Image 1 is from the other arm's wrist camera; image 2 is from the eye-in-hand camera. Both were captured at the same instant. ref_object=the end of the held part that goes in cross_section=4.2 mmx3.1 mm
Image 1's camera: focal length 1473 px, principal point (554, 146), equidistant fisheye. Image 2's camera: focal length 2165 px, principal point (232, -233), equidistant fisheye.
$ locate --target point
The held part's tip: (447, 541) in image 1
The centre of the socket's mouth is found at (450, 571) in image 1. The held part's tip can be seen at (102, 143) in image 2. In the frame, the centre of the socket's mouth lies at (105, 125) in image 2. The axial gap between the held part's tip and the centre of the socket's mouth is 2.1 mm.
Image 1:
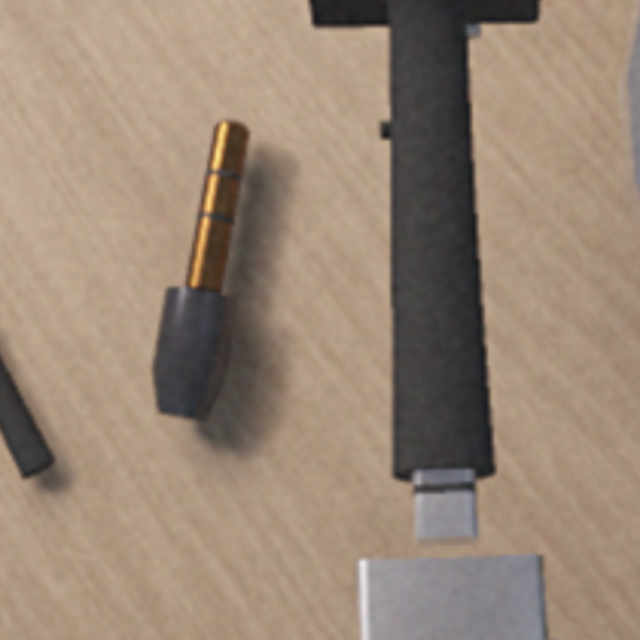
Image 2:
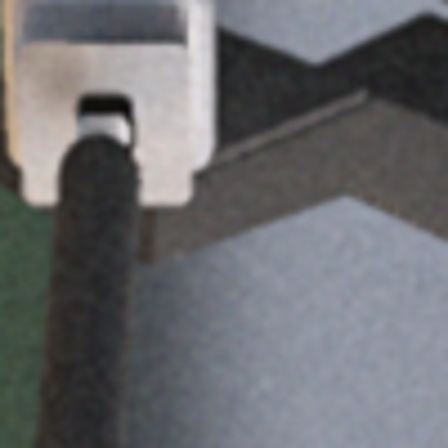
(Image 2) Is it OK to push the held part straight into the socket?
Yes. It's lined up and straight, so push it straight in.
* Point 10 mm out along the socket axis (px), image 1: (444, 426)
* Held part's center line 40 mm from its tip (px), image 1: (428, 21)
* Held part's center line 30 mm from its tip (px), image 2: (80, 440)
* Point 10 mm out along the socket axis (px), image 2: (99, 208)
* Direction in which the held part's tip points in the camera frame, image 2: [-0.01, -0.35, 0.94]
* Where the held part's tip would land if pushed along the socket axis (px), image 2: (103, 127)
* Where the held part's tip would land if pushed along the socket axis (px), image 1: (448, 572)
